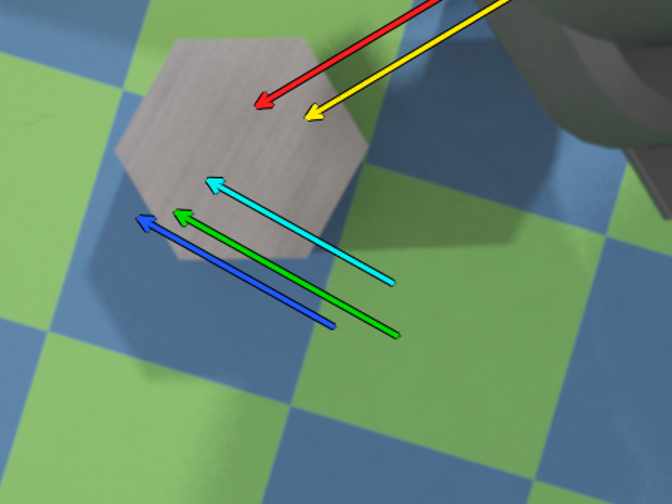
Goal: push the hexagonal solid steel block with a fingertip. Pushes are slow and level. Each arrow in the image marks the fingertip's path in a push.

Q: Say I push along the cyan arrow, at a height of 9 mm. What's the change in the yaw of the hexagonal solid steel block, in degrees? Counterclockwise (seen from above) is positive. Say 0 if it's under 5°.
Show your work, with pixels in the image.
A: The push goes from [392, 282] to [208, 180].
In the image, it goes mostly left.
The center of mass is at [244, 150].
The push's line passes below the center of mass.
Pushing left, below the center of mass, turns it clockwise.
Answer: -39
